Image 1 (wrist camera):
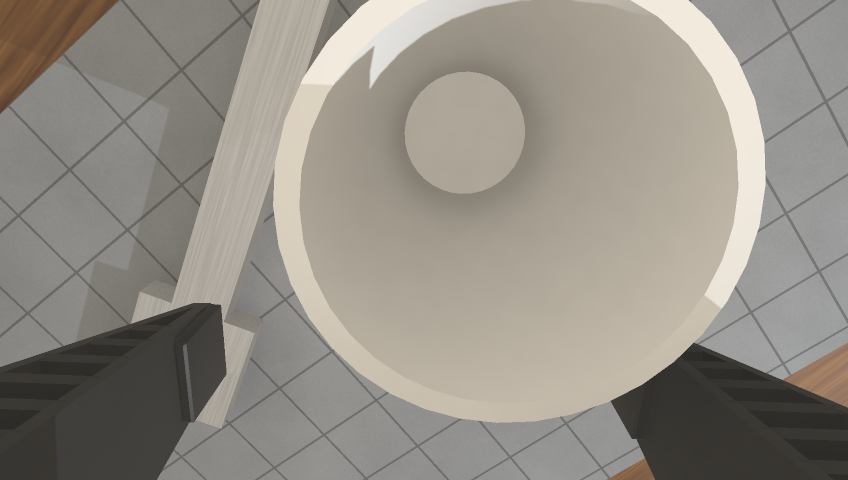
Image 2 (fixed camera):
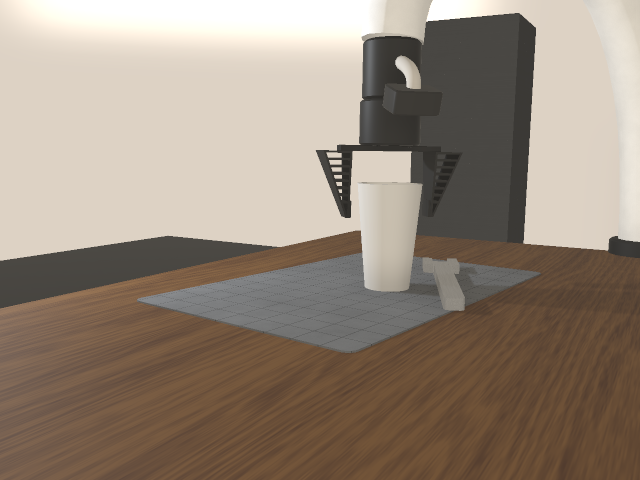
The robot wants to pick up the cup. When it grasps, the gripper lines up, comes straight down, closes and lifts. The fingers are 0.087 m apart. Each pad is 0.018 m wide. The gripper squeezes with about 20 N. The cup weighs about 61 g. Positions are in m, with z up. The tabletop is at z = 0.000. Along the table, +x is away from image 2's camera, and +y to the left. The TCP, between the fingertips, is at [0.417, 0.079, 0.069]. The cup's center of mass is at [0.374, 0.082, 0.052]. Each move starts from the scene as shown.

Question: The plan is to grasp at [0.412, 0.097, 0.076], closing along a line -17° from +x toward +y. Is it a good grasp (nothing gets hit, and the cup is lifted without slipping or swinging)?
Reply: No

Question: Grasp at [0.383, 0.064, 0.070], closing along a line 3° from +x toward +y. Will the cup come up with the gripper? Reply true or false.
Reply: true

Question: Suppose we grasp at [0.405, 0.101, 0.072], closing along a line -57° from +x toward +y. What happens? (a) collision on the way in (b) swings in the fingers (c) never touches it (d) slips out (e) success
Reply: d

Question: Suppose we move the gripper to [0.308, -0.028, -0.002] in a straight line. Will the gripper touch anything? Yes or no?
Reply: Yes

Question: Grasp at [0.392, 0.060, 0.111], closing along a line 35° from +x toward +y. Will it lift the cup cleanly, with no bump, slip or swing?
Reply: No.

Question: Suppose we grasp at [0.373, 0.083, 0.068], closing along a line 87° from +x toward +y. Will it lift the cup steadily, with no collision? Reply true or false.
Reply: true

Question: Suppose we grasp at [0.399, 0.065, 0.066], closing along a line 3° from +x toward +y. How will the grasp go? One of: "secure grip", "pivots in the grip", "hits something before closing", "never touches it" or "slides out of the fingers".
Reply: hits something before closing

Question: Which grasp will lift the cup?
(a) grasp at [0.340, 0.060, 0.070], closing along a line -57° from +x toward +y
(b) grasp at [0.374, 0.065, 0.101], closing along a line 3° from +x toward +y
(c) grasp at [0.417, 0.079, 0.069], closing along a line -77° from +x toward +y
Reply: (b)

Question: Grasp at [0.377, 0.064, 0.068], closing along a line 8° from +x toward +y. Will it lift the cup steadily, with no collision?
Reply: Yes

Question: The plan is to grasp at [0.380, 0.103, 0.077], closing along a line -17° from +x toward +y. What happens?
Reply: It's held firmly, and lifts cleanly.

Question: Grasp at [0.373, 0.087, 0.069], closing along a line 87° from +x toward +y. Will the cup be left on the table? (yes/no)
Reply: no
